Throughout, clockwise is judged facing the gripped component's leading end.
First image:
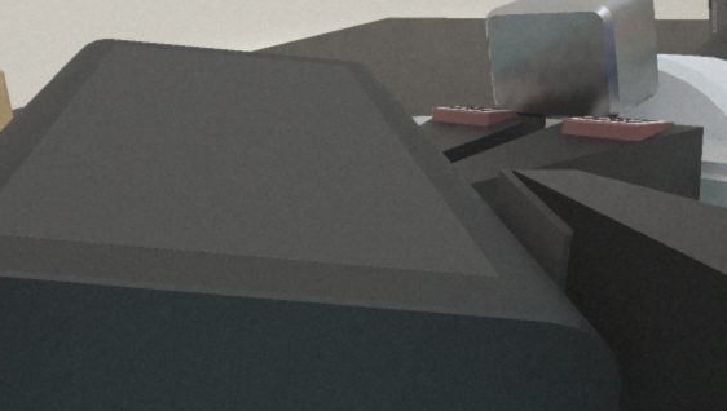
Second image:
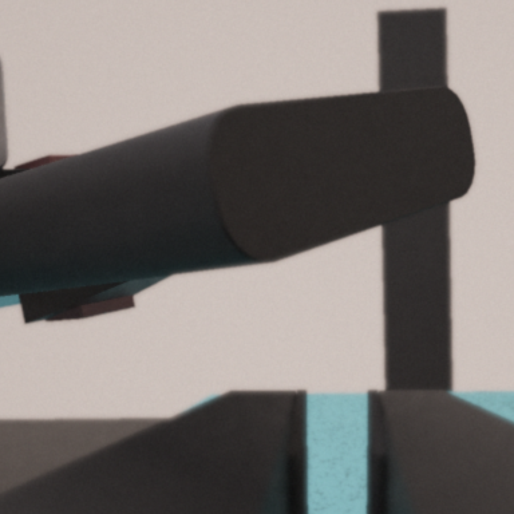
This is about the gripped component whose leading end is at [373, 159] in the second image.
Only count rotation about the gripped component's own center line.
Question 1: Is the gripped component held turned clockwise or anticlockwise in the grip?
anticlockwise
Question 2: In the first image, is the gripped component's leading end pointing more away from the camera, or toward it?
away
